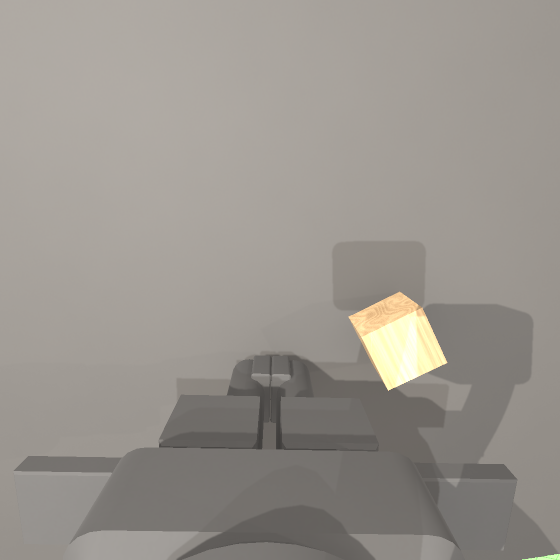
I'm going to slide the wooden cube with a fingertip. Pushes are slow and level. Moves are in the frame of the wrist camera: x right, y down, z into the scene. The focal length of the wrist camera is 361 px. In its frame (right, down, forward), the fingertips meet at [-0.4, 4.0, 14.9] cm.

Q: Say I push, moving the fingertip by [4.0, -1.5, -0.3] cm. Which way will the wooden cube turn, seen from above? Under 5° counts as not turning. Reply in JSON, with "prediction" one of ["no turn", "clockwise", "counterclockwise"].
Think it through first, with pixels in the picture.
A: The push goes from [271, 377] to [370, 342].
In the picture, it goes mostly right.
The center of mass is at [394, 338]. Projected to the push's height, it's at [391, 335].
The push's line passes through the center of mass.
Pushing right, through the center of mass, slides it with almost no turn.
Answer: {"prediction": "no turn"}
